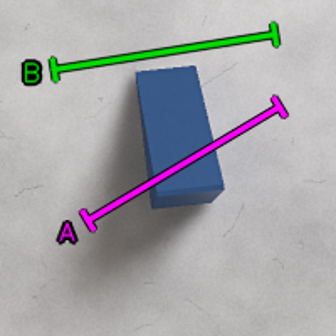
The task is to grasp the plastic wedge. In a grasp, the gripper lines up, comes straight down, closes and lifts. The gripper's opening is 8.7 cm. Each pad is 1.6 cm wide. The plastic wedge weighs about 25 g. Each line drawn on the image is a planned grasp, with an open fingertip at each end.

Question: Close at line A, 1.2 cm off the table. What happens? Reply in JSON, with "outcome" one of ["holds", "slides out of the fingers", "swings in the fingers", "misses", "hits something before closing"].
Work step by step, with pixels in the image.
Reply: Open fingertips: [87, 220] and [279, 106]
Way in: clear.
The fingers overlap it by 2.4 cm from their tips.
Width at the pads: 3.2 cm
Once gripped, the pads press on it head-on.
Weight: about 25 g
Center of mass: [178, 151], 0.7 cm horizontally from the middle of where it's gripped
The pads can hold that.
Answer: {"outcome": "holds"}
